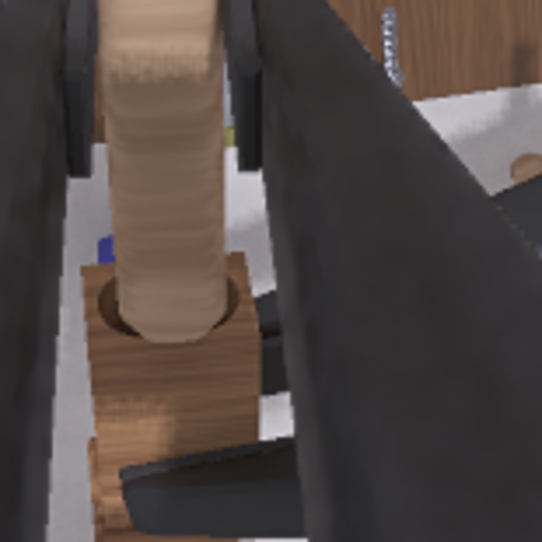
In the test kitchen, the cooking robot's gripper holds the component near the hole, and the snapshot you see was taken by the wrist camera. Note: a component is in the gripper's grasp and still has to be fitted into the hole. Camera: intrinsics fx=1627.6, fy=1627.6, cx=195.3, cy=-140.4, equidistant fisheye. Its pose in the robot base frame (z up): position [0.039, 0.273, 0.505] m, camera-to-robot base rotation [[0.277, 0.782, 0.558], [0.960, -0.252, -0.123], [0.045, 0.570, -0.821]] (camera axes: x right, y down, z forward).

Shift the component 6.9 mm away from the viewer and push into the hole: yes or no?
No. Roll the component 4.2° anticlockwise, as seen from its tail end. Then make that move, and slide it straight in.

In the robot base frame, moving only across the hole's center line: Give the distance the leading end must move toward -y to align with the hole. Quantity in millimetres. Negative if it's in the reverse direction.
0.5

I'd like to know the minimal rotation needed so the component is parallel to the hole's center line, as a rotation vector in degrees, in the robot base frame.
[0, 0, 0]

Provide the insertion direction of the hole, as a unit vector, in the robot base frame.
[0.96, -0.26, 0.05]

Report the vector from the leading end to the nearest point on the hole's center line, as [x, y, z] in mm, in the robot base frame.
[0.2, -0.5, -6.9]

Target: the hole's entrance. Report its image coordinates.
[168, 300]

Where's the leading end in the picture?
[173, 329]

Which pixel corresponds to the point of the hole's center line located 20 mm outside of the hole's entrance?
[163, 178]

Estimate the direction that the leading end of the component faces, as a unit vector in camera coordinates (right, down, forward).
[0.02, 0.85, 0.53]

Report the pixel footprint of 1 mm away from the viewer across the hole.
6.1

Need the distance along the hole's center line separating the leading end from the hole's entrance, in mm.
2.5

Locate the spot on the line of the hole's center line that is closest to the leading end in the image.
[167, 286]

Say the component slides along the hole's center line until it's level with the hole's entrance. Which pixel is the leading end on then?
[174, 343]
